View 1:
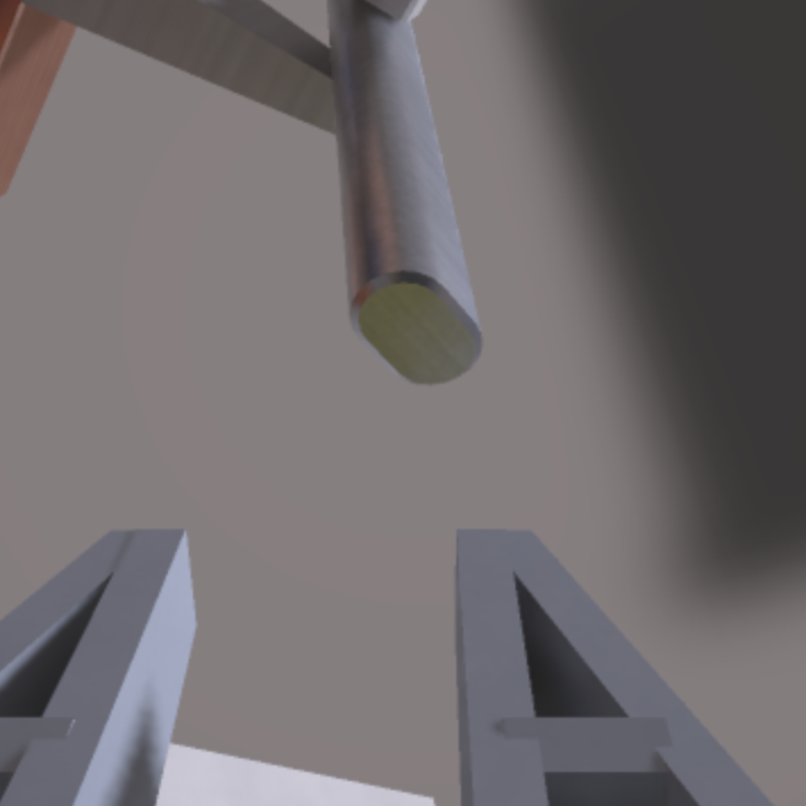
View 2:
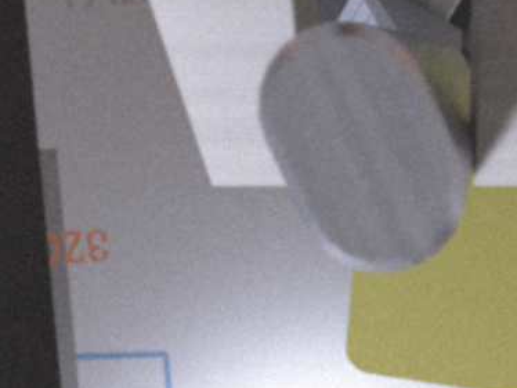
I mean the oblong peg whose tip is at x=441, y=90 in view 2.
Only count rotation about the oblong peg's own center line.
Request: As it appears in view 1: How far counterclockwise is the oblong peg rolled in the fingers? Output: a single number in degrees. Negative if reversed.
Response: -25
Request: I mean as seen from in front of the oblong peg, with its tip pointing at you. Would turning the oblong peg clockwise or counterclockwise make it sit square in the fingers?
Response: Counterclockwise
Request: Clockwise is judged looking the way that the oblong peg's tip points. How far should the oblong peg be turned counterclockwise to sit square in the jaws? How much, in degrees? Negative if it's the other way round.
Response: -25
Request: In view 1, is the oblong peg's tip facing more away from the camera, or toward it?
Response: Toward
